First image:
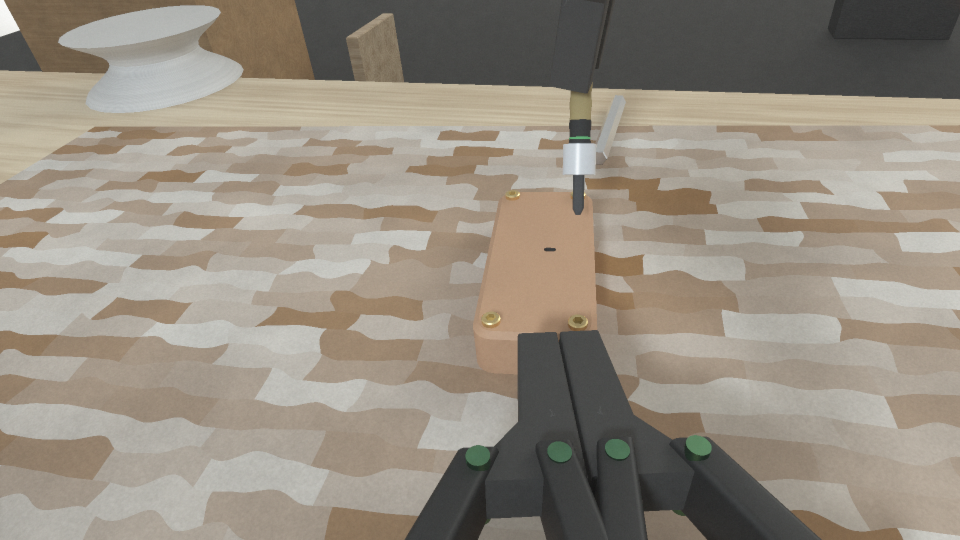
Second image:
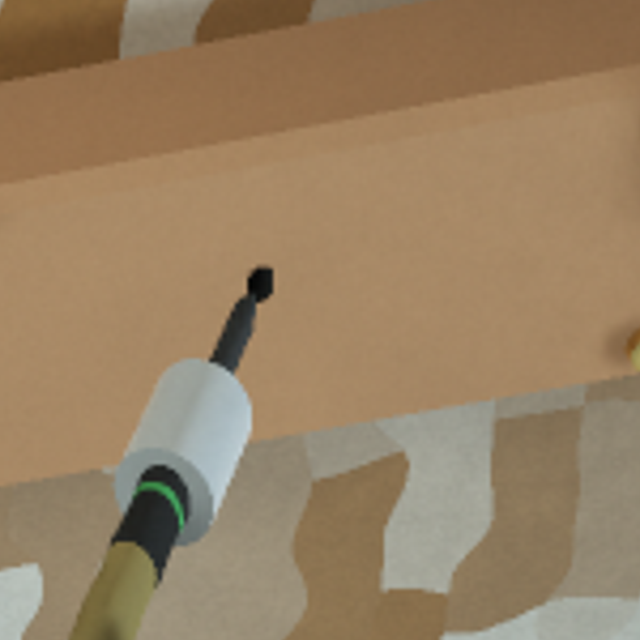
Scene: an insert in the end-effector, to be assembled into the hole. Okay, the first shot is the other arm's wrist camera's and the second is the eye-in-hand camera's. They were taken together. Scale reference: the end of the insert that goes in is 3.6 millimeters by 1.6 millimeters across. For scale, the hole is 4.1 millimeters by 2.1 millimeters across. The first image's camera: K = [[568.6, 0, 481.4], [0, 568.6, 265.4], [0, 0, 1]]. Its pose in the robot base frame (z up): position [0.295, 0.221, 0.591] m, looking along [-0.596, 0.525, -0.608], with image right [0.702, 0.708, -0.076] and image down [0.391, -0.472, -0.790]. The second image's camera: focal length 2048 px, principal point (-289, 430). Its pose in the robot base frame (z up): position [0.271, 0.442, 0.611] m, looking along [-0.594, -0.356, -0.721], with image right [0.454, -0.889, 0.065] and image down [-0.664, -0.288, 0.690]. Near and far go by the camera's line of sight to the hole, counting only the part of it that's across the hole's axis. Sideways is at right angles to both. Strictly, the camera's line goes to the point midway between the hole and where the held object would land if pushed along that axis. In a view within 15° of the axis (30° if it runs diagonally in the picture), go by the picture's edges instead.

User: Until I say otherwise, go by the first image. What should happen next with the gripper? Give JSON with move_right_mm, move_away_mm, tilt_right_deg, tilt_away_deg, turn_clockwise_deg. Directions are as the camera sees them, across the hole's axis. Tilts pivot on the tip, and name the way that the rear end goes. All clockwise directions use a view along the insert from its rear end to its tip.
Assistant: {"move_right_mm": -8.9, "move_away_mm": -3.6, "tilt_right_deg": 0, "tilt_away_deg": -30, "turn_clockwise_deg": -2}
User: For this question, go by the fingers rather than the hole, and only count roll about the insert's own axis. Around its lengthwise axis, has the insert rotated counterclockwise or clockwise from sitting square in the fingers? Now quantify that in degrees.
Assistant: counterclockwise, 8.8°
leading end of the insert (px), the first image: (577, 214)
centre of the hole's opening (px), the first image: (549, 249)
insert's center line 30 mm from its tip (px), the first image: (580, 120)
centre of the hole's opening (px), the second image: (260, 284)
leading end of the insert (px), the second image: (251, 300)
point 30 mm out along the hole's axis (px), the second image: (362, 536)
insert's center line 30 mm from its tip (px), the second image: (130, 572)
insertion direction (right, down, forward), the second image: [-0.07, -0.69, 0.72]
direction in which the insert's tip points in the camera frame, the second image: [0.44, -0.68, 0.58]
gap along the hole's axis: 11.4 mm
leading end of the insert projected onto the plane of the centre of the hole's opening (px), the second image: (216, 212)
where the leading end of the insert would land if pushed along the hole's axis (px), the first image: (576, 243)
